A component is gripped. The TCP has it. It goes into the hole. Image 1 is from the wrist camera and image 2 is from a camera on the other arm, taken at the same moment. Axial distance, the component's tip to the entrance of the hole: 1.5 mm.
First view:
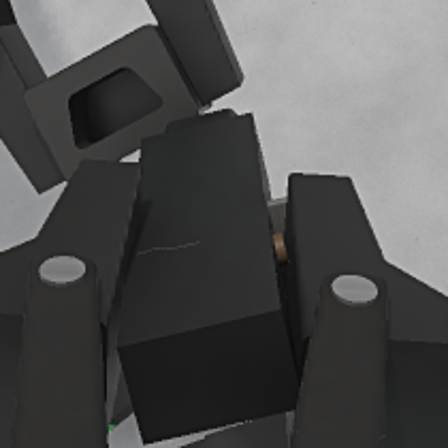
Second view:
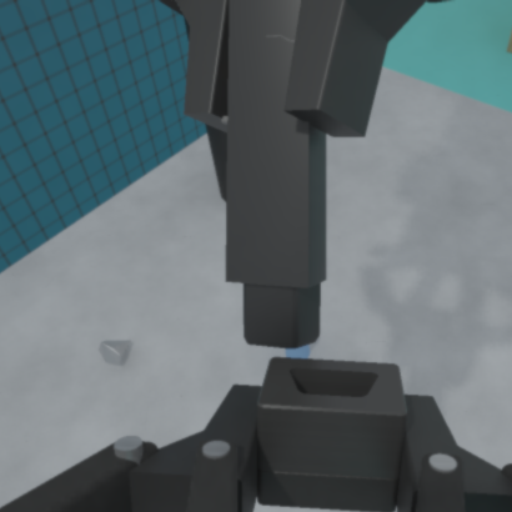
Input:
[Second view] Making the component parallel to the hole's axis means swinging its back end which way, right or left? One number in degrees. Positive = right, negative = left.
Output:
1

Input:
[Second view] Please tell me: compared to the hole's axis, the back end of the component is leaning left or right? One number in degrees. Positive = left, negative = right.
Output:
1

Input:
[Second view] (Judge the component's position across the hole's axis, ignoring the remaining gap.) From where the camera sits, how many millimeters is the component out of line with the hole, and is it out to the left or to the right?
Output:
12.3 mm, to the left

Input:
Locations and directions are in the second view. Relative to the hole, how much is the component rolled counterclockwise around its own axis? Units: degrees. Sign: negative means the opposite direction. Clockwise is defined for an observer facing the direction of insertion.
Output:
-15

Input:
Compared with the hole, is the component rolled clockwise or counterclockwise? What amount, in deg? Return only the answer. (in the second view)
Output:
15° clockwise

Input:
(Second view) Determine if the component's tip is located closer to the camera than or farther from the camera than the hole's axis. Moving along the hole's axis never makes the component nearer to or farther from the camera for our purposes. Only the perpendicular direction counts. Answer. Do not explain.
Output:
Farther

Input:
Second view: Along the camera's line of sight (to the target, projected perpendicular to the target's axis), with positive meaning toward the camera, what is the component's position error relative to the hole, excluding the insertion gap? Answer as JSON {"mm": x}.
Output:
{"mm": -14.3}

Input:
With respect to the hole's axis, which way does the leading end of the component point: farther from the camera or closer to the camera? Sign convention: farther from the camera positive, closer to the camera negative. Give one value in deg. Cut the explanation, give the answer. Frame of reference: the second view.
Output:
-12

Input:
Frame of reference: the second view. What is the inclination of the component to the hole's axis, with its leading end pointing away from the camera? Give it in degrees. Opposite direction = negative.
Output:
-12

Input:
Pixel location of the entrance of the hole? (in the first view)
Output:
(109, 104)

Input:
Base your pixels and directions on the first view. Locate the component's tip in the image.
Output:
(204, 136)

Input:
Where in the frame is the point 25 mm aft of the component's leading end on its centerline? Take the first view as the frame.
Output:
(206, 181)

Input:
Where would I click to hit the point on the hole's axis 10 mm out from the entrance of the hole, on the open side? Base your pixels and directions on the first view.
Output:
(96, 109)

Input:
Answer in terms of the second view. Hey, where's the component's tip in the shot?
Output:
(276, 342)

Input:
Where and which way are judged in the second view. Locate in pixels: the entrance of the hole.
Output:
(333, 382)

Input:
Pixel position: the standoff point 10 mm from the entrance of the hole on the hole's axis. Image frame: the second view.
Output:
(335, 337)

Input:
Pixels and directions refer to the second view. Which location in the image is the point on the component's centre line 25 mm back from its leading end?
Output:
(277, 230)

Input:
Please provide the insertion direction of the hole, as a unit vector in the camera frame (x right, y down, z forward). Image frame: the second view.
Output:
[-0.05, 0.93, 0.38]

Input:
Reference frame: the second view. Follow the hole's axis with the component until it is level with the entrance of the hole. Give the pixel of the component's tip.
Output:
(276, 348)

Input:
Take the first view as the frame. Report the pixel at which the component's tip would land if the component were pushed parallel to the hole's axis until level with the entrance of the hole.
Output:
(205, 135)

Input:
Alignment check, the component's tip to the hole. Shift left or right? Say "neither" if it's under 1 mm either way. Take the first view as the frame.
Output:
Left
